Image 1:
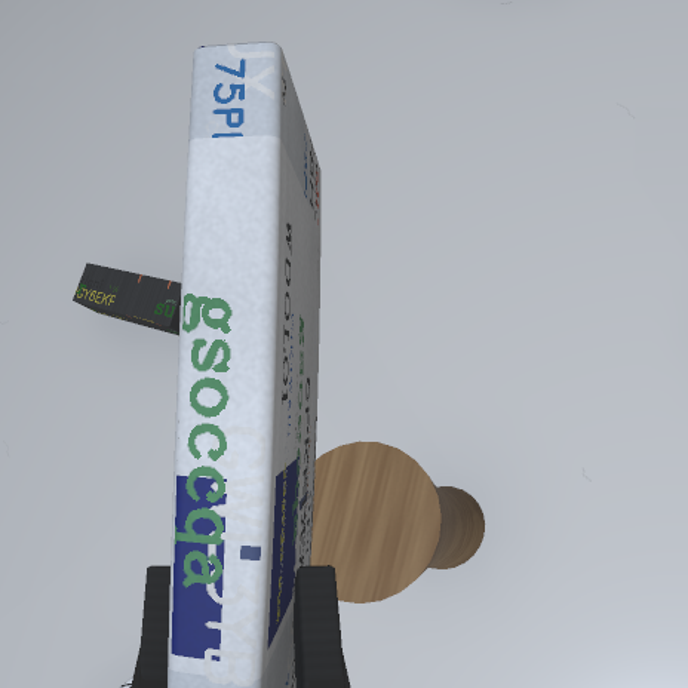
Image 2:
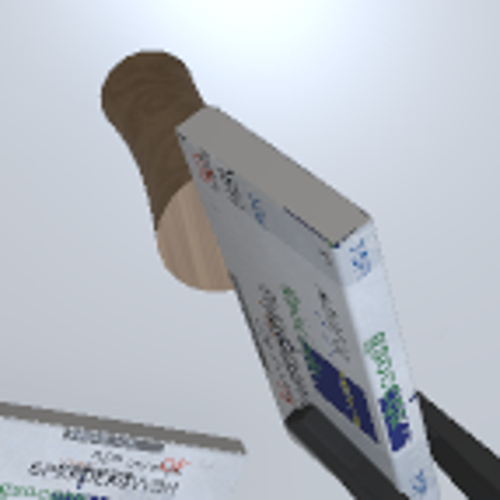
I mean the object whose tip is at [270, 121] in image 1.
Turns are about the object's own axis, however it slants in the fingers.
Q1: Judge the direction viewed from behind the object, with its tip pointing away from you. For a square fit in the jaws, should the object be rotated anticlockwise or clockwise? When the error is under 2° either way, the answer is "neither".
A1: Clockwise

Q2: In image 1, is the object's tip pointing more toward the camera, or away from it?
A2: Away
